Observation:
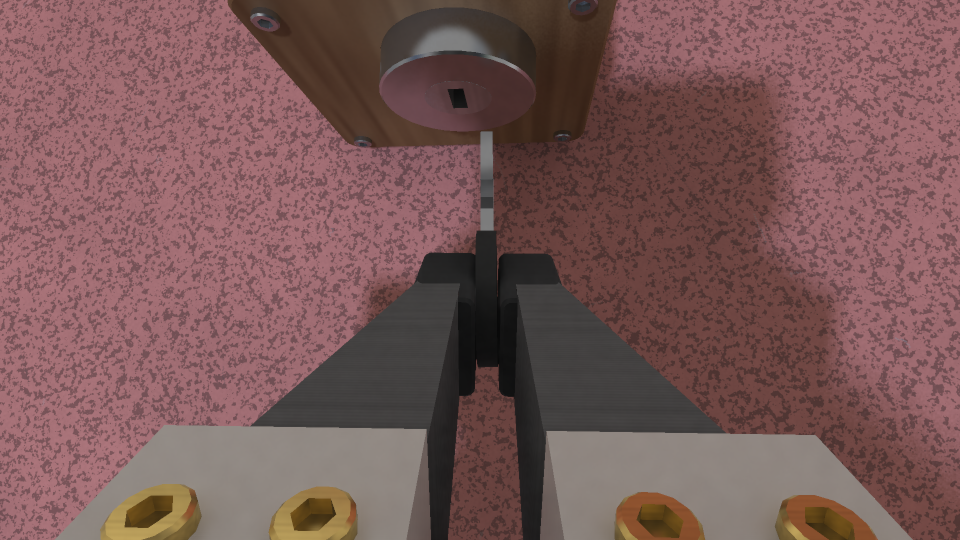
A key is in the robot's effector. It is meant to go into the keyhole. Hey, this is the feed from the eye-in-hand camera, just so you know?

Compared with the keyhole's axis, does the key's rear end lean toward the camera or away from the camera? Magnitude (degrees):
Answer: 0°
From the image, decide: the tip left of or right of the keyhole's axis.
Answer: right
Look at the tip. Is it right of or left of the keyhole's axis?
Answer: right
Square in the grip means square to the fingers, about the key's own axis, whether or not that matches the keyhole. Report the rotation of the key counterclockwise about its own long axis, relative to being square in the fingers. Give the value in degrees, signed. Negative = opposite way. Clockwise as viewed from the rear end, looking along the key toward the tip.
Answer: 1
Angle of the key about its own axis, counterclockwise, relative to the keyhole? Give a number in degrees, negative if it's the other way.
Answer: -3
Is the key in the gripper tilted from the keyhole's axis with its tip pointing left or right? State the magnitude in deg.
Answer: left, 1°
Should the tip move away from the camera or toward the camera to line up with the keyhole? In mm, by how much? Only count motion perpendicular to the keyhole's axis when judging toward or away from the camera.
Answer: away, 1.3 mm
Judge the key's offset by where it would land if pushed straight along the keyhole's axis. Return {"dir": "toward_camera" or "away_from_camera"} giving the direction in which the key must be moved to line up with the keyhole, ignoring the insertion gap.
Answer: {"dir": "away_from_camera"}
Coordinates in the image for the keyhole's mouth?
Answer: (458, 98)
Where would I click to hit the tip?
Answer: (486, 133)
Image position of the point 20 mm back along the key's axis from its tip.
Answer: (487, 240)
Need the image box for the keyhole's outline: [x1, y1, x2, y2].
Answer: [447, 88, 468, 108]
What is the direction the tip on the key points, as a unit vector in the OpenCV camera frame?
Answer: [-0.01, -0.99, 0.16]
